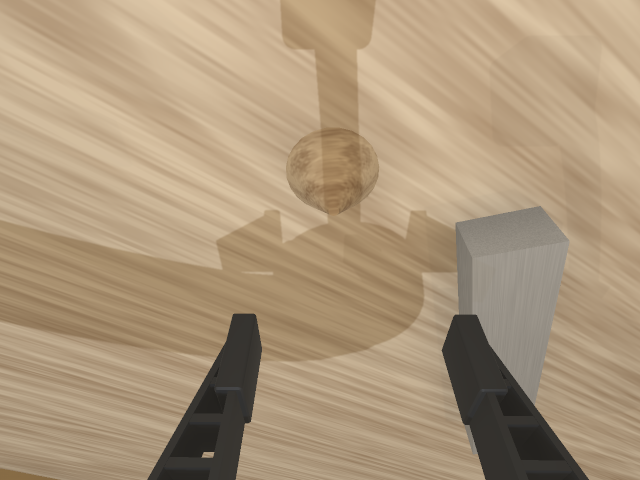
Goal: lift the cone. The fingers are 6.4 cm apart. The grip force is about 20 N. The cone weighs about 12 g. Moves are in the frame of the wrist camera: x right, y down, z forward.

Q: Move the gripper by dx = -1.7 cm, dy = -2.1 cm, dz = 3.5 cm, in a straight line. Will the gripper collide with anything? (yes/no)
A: no

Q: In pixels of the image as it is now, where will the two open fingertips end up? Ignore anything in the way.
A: [233, 264] and [379, 264]

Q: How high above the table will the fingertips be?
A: 4.1 cm
